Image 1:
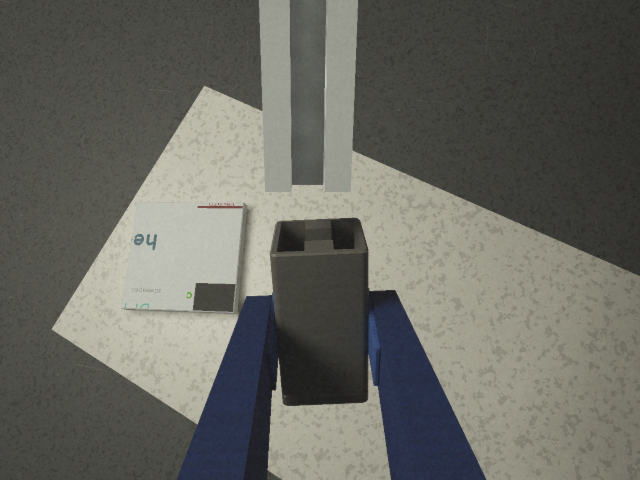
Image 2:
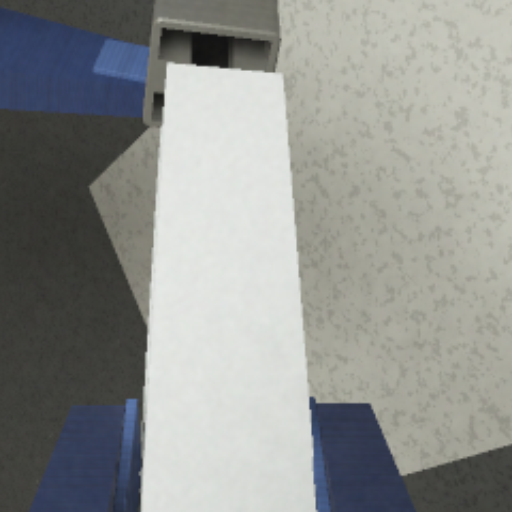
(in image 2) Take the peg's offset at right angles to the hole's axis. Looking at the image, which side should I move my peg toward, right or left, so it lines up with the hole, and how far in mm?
Left, 1 mm
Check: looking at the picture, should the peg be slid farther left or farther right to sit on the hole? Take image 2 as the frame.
Farther left
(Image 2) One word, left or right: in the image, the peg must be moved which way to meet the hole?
left
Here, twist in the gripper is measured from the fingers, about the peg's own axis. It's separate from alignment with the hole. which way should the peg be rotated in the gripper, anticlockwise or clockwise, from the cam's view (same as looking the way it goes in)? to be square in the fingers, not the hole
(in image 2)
anticlockwise
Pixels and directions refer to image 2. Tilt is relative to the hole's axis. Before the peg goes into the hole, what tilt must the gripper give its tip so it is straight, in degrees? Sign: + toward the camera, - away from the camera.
-3°
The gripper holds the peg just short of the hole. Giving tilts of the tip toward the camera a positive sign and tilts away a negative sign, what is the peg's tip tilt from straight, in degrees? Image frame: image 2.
+3°
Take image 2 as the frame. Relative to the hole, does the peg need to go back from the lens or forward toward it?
Back from the lens, 2 mm.
